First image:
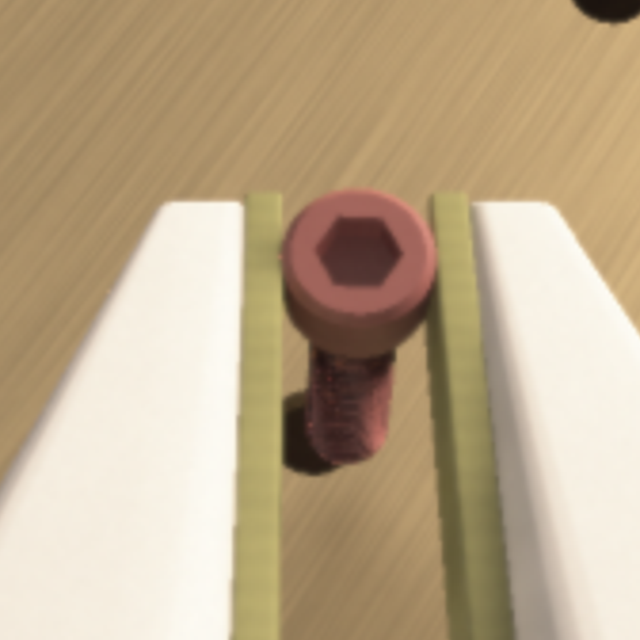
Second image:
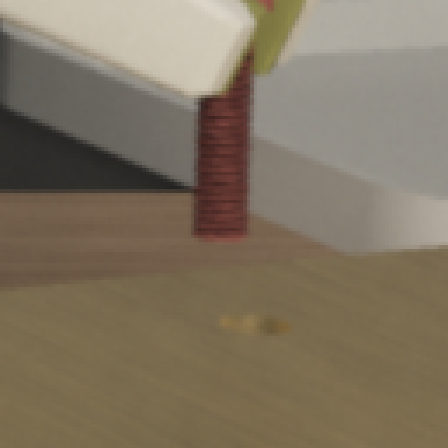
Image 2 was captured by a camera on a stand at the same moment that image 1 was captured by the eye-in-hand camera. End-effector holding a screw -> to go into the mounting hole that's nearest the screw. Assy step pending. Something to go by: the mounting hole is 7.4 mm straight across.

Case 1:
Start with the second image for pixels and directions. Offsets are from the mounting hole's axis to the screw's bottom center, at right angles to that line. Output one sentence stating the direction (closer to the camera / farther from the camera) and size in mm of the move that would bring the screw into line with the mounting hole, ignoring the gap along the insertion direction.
Move it 0.8 mm farther from the camera.

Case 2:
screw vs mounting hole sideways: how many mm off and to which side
4.5 mm, left

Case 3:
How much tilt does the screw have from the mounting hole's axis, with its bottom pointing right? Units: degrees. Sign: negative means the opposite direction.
3

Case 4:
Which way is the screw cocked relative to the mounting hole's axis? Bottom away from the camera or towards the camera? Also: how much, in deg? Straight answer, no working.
1 degree towards

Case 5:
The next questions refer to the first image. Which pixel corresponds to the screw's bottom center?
(346, 428)

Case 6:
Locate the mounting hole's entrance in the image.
(313, 431)

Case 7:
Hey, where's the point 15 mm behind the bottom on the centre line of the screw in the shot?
(352, 344)

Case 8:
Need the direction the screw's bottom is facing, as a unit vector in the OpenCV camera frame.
[0.00, 0.43, 0.90]

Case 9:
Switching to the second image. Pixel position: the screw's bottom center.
(219, 235)

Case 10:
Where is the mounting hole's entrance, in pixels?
(256, 324)

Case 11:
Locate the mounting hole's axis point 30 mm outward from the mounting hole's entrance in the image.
(281, 35)

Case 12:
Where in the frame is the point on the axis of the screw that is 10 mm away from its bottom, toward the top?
(223, 138)

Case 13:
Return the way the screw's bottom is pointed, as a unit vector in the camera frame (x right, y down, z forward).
[-0.04, 0.99, 0.16]

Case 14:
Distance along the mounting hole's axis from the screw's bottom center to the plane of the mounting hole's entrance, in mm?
9.1 mm

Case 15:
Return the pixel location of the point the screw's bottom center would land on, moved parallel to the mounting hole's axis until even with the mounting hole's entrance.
(212, 322)

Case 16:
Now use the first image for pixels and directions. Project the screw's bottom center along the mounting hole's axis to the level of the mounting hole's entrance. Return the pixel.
(344, 477)

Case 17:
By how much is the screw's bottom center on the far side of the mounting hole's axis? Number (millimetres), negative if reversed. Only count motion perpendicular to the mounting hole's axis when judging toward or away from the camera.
-3.8

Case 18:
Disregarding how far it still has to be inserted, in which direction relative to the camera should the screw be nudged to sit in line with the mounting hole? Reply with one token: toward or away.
away
